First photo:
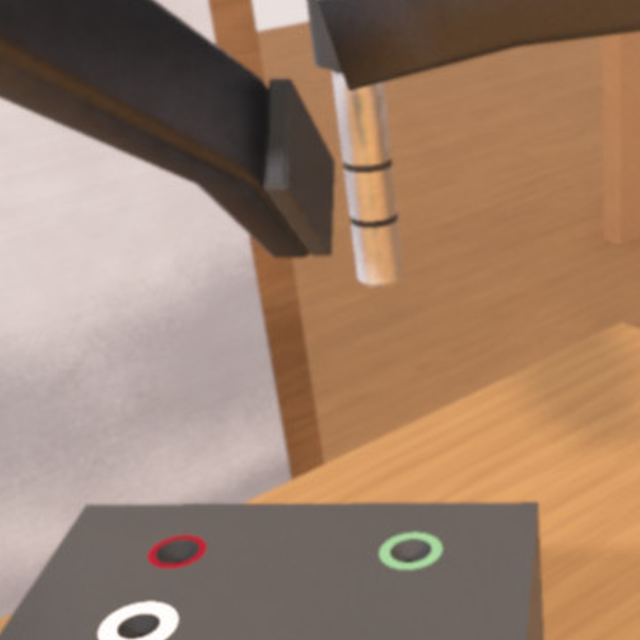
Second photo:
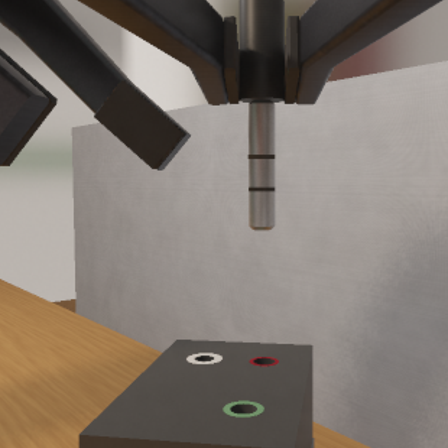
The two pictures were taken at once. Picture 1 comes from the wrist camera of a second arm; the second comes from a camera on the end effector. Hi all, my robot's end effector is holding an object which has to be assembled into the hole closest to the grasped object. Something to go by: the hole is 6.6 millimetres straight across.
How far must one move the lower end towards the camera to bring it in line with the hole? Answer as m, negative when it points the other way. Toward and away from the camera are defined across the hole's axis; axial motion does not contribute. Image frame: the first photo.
+0.0044
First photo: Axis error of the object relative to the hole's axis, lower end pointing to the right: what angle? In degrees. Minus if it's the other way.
0
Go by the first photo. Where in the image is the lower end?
(381, 281)
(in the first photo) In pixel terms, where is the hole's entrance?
(410, 550)
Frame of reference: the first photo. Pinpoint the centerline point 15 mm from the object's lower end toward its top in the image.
(369, 176)
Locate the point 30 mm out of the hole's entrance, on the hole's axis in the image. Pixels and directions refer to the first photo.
(391, 380)
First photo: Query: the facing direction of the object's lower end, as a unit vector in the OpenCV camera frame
[0.02, 0.85, 0.53]
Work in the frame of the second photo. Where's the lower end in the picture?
(261, 229)
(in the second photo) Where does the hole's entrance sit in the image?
(243, 409)
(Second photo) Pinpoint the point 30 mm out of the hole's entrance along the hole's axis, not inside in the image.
(243, 285)
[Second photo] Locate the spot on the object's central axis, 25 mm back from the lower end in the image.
(261, 122)
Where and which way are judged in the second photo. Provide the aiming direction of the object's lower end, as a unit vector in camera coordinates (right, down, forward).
[0.00, 1.00, 0.07]
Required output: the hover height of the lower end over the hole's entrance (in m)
0.0432
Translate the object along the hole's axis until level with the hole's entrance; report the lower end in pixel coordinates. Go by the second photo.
(262, 408)
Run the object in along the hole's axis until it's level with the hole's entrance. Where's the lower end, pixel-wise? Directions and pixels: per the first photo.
(410, 534)
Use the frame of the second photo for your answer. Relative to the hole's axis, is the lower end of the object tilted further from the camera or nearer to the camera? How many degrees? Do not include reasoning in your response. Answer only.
0°
